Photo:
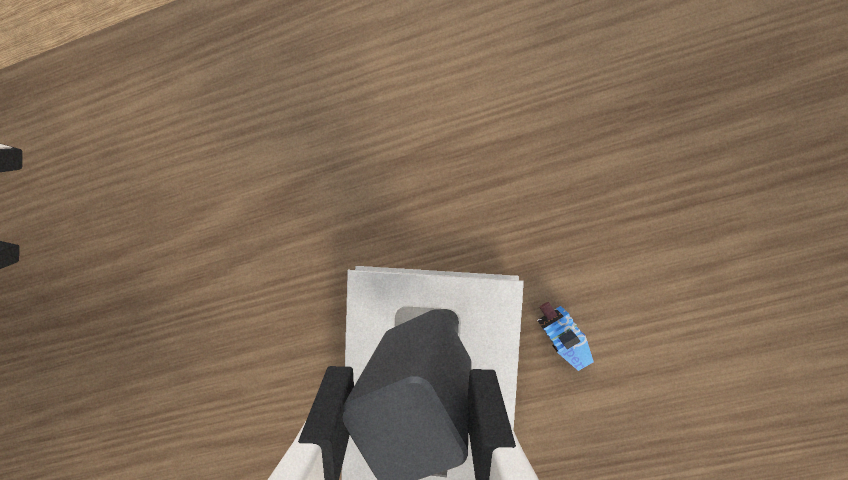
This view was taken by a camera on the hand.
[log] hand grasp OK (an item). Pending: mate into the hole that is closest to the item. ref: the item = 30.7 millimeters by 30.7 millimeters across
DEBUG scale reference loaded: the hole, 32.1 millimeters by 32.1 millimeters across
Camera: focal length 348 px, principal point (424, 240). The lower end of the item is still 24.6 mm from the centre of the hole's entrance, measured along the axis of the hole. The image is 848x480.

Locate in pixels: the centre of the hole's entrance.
(425, 339)
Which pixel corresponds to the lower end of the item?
(427, 349)
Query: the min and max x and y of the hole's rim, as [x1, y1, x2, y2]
[392, 305, 459, 373]
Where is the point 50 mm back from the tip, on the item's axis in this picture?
(401, 436)
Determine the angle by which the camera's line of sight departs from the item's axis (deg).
30 degrees
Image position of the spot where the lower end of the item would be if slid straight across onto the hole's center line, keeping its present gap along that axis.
(419, 360)
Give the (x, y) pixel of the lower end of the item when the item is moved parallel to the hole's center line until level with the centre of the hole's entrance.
(431, 330)
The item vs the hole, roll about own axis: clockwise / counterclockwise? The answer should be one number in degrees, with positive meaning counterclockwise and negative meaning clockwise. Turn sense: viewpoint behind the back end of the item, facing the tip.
30
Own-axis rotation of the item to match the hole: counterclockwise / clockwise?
clockwise
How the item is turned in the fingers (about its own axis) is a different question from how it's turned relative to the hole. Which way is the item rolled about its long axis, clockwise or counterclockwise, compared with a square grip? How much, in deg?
counterclockwise, 30 degrees
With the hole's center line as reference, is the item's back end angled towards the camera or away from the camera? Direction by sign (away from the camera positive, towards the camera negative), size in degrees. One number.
8
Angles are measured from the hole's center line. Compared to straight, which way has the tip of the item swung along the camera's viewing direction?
Toward the camera
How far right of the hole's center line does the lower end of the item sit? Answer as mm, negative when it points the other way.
1.9
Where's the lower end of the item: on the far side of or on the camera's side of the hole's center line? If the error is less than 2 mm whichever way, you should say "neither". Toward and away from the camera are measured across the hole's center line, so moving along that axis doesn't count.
camera's side
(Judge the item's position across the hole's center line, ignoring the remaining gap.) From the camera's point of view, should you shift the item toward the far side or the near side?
The far side
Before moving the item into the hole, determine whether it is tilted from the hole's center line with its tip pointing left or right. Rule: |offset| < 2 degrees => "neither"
neither
